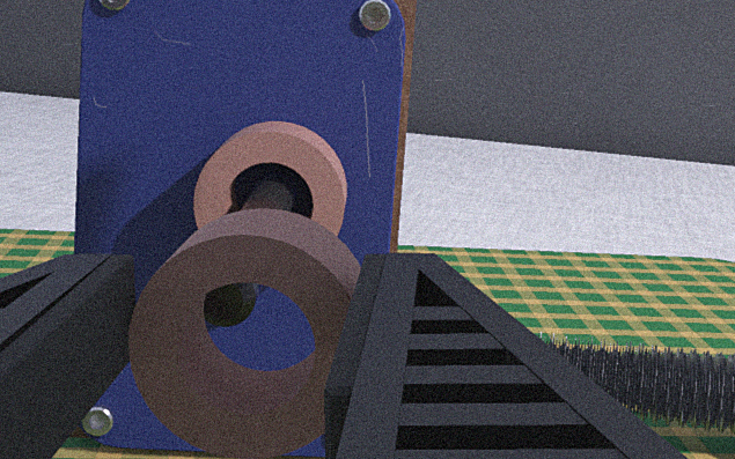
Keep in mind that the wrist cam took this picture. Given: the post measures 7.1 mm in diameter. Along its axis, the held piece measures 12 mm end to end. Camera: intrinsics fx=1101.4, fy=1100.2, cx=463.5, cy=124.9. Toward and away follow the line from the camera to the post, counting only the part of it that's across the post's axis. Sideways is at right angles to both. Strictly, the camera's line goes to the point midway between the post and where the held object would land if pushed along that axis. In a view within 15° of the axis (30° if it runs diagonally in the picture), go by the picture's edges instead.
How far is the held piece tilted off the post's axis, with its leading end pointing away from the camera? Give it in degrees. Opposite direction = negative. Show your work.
Leading end at [266, 311]
10 mm back along its center line: [249, 342]
If it were straight, that would be at [256, 341]
The difference has a component of 3.3 px away from the camera
At about 9.24 px/mm, that's 3.3 / 9.24 = 0.4 mm
Its rear end leans asin(0.4 / 10) = 2° that way, so its leading end points toward the camera
Final answer: -2
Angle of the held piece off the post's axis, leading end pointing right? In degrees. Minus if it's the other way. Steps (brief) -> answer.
Leading end at [266, 311]
10 mm back along its center line: [249, 342]
If it were straight, that would be at [256, 341]
The difference has a component of 5.3 px left
At about 9.6 px/mm, that's 5.3 / 9.6 = 0.6 mm
Its rear end leans asin(0.6 / 10) = 3° that way, so its leading end points right
Final answer: 3
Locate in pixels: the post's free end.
[223, 301]
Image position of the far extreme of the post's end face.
[216, 318]
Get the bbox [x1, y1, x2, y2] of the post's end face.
[203, 282, 243, 320]
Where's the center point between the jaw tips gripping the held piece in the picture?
[251, 302]
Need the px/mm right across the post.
8.7
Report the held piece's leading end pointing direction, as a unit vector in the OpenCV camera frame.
[-0.01, -0.15, 0.99]
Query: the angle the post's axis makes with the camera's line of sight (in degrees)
19
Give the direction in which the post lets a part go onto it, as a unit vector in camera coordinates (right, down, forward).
[-0.07, -0.14, 0.99]
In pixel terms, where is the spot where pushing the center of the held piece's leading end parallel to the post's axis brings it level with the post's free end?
[268, 305]
